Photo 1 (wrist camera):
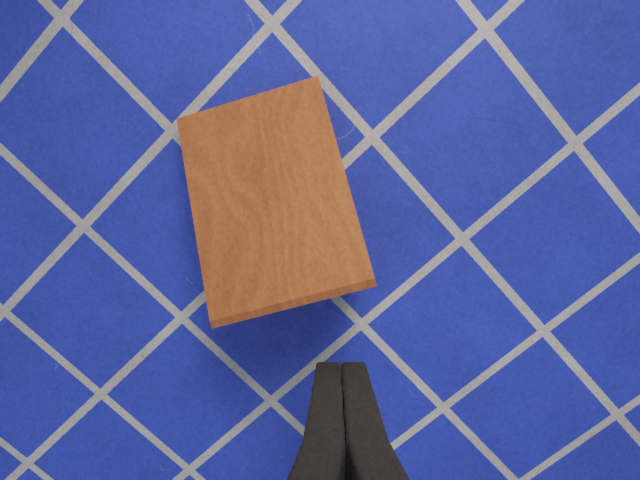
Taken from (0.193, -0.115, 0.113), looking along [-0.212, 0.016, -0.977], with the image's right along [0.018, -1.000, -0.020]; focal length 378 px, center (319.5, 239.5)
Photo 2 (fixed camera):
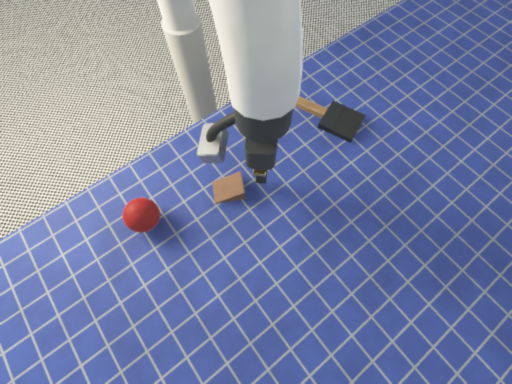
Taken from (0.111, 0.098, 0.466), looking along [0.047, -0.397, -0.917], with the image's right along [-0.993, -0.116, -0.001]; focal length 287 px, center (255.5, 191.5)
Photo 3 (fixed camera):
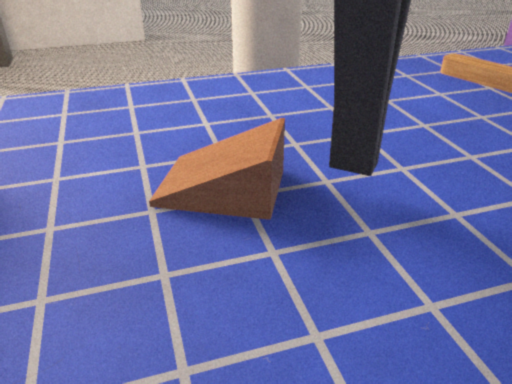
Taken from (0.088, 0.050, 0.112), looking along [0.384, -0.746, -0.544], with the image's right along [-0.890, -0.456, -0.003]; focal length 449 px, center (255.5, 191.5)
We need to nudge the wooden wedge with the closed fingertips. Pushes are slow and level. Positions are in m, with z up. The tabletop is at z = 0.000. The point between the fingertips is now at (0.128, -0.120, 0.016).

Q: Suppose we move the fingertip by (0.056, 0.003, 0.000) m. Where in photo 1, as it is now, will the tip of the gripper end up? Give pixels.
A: (336, 193)

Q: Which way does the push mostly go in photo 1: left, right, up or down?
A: up

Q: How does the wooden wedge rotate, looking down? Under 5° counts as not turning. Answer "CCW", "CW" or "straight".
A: CCW

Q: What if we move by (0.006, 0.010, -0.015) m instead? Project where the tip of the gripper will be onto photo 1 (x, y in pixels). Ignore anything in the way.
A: (309, 346)

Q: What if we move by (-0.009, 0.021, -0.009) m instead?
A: (271, 396)
